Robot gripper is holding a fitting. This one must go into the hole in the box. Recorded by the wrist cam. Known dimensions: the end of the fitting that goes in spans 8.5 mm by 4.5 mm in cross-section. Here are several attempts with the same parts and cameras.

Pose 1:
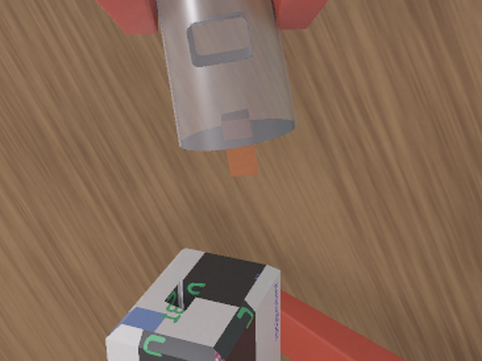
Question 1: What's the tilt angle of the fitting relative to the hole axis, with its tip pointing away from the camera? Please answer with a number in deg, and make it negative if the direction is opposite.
-12
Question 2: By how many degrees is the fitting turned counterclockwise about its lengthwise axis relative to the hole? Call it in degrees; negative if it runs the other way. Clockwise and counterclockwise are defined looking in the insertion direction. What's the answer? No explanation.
24
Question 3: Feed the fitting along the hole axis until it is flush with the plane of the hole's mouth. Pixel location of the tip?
(247, 309)

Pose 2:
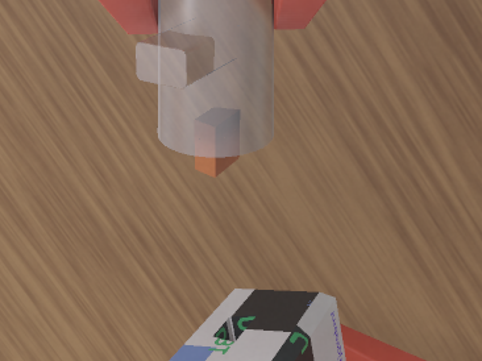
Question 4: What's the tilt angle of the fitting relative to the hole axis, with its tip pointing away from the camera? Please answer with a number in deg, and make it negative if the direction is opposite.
11
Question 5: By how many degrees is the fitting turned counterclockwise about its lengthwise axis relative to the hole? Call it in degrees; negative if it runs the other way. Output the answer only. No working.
-3
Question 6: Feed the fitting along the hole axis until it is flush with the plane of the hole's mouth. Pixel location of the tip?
(243, 314)

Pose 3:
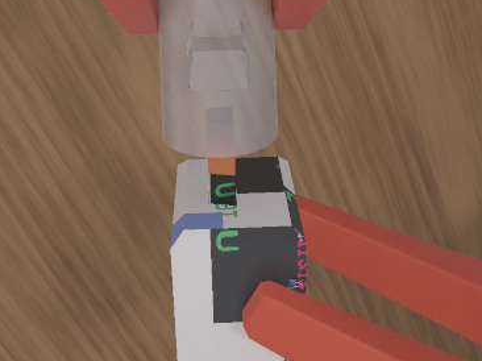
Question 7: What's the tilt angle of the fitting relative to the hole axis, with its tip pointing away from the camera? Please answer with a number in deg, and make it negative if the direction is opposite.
0
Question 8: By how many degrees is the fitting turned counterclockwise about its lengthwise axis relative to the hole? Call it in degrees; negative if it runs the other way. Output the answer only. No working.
0
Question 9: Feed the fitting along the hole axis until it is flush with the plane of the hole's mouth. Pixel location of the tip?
(222, 193)

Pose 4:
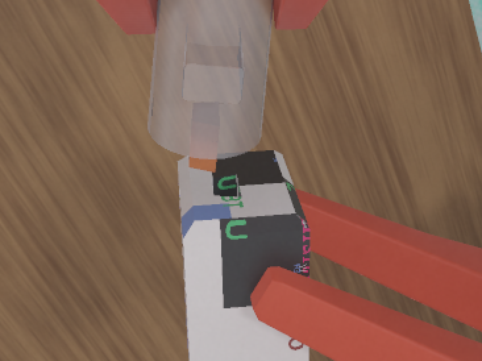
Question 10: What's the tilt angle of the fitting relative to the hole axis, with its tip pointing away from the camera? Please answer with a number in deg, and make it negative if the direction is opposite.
7
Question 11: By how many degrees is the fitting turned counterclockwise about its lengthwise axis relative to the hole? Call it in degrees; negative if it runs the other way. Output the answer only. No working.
-4
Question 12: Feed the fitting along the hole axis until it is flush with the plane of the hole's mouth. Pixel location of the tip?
(203, 196)

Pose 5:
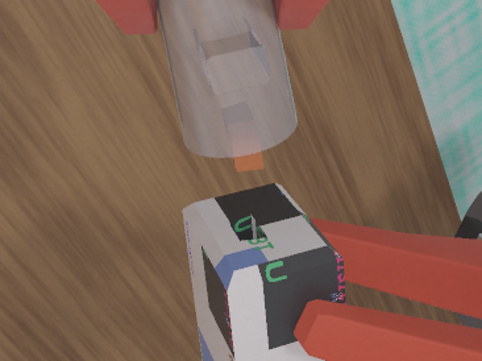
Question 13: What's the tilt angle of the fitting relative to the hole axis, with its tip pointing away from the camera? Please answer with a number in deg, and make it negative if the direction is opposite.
1
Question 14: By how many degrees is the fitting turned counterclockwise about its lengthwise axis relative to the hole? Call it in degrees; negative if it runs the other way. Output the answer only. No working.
-9
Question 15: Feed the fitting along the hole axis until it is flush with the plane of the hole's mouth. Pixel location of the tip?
(254, 240)

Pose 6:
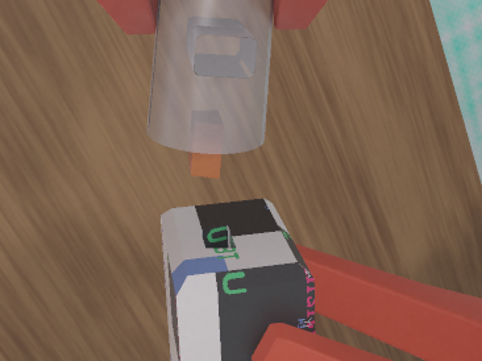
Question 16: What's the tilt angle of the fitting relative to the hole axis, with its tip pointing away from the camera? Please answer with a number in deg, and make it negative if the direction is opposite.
-1
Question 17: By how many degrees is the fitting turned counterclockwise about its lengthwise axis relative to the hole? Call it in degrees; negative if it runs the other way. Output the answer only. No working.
-2
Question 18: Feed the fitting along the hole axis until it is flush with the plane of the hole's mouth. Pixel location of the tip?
(206, 231)

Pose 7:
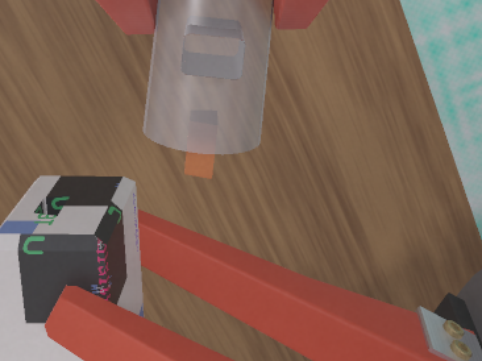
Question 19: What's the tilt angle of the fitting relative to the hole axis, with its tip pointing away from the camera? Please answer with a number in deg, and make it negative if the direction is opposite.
-1
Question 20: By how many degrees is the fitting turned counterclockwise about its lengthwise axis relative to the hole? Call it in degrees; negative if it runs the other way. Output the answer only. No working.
5
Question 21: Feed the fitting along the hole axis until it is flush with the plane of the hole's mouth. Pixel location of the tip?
(200, 236)

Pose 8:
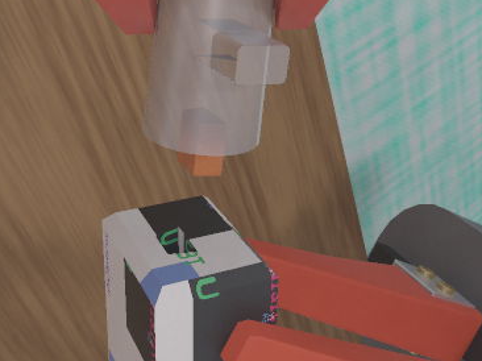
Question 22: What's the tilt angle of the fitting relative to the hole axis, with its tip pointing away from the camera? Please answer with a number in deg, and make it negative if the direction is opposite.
-2
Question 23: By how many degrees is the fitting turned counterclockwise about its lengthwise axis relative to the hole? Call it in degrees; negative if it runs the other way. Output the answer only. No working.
4
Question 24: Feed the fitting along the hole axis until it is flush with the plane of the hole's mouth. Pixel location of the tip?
(197, 235)
